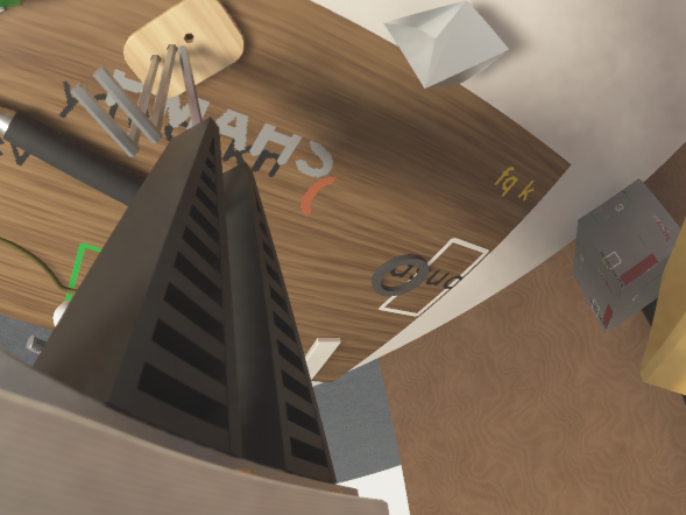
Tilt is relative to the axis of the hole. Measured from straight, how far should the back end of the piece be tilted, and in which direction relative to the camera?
31°, toward the camera

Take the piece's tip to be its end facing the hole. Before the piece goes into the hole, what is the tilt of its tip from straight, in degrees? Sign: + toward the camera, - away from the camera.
+31°

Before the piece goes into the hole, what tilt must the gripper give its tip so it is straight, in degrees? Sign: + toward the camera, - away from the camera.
-31°

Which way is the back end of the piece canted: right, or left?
It's canted right.

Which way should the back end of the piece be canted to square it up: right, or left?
It should be canted left.

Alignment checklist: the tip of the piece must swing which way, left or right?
right

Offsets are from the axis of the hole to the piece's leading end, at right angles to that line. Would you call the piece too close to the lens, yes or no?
No

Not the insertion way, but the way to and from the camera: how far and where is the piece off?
1.9 mm too far from the camera

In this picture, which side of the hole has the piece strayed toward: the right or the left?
It has strayed toward the left.
